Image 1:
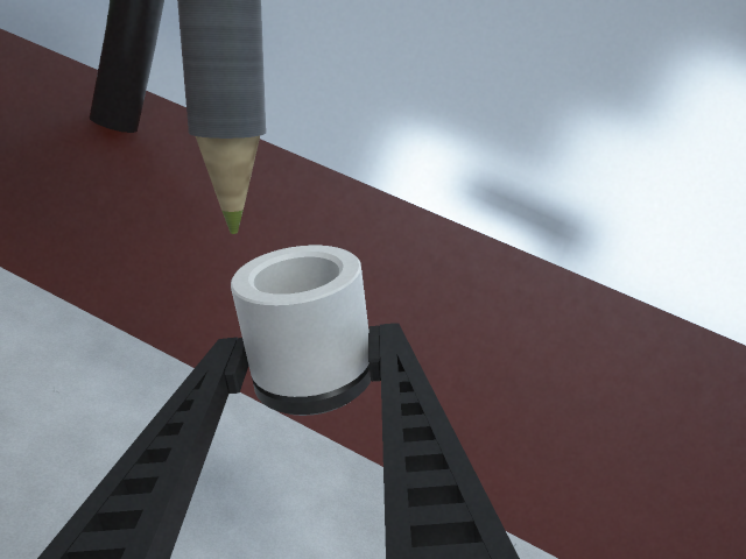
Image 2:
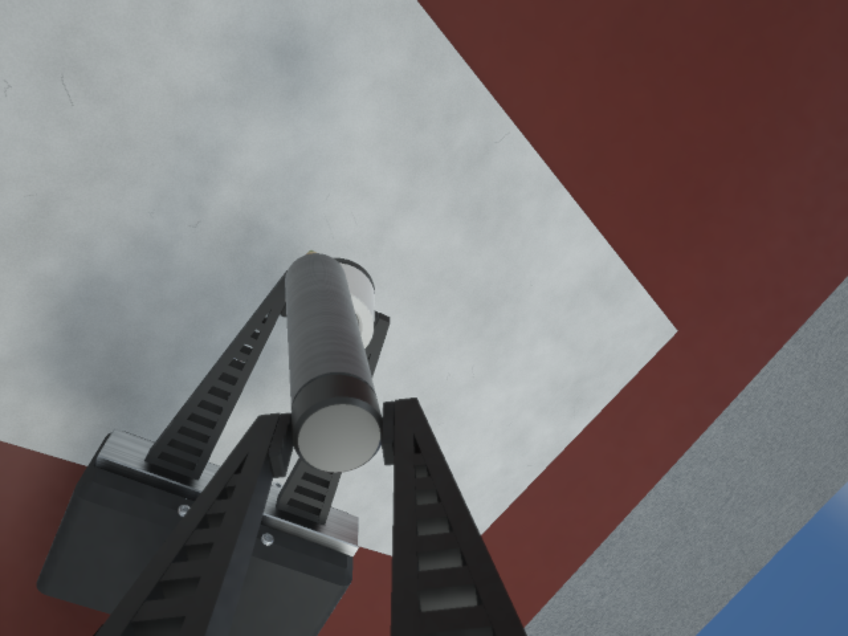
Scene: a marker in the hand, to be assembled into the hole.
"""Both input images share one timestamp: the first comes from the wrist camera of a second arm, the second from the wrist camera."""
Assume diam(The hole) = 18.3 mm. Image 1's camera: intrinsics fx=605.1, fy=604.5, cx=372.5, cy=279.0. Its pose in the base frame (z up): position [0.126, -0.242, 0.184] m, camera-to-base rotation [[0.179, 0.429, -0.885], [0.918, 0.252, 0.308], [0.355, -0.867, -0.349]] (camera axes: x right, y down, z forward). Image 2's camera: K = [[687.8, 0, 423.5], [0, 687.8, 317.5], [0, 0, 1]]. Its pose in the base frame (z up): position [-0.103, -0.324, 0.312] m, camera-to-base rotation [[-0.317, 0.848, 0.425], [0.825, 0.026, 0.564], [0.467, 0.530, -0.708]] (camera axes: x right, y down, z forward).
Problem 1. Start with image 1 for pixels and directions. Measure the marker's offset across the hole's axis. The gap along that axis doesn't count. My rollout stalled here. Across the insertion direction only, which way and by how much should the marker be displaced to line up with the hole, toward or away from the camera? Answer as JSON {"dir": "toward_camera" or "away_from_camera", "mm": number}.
{"dir": "toward_camera", "mm": 25.4}
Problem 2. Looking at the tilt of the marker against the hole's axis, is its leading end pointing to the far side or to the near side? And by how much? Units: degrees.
4° to the near side
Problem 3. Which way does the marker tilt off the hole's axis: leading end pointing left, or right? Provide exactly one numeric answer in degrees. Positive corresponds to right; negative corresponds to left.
-8
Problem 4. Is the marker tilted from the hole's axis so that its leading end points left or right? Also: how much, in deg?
8° left
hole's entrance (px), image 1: [295, 271]
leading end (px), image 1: [234, 232]
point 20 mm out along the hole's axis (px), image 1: [280, 180]
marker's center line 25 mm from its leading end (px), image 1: [227, 128]
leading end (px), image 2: [311, 252]
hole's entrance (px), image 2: [332, 326]
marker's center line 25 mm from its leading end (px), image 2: [316, 283]
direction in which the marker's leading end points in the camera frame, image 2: [-0.20, -0.43, 0.88]
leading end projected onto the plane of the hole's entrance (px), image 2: [311, 250]
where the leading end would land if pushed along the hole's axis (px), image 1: [235, 238]
